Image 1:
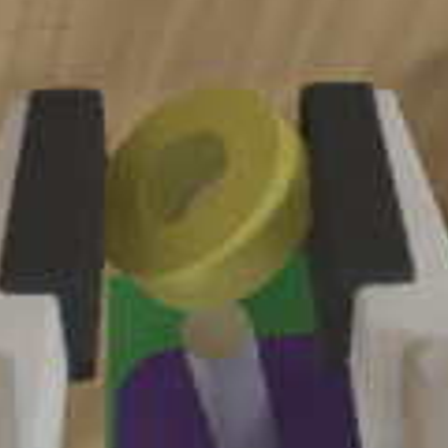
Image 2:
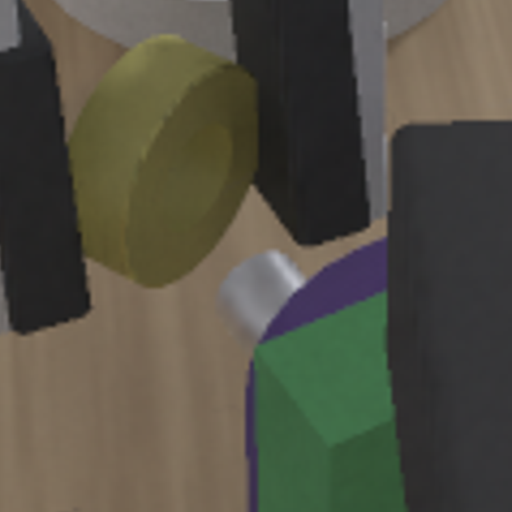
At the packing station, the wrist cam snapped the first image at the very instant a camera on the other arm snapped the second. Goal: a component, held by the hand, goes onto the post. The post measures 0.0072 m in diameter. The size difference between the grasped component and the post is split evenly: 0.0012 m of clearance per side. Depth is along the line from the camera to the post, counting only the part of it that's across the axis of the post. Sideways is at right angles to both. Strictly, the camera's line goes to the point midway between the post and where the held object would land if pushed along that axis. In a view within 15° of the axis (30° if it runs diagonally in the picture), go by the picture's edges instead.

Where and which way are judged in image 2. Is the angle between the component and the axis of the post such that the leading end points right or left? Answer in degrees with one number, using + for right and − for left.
22
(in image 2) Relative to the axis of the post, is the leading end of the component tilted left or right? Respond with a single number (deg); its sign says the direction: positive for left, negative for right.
-22
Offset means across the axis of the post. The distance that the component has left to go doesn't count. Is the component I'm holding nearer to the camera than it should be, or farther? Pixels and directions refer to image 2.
It's farther than it should be.
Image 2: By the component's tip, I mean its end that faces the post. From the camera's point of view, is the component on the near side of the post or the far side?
The far side.
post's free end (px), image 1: [215, 330]
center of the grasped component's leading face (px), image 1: [225, 215]
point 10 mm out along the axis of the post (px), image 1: [201, 277]
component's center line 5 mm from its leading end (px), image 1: [194, 188]
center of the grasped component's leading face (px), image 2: [197, 177]
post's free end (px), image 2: [255, 289]
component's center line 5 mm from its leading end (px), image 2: [150, 154]
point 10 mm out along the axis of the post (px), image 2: [196, 212]
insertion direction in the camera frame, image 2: [0.48, 0.43, -0.76]
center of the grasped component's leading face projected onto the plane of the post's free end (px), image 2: [292, 298]
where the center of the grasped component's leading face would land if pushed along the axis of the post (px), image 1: [246, 306]
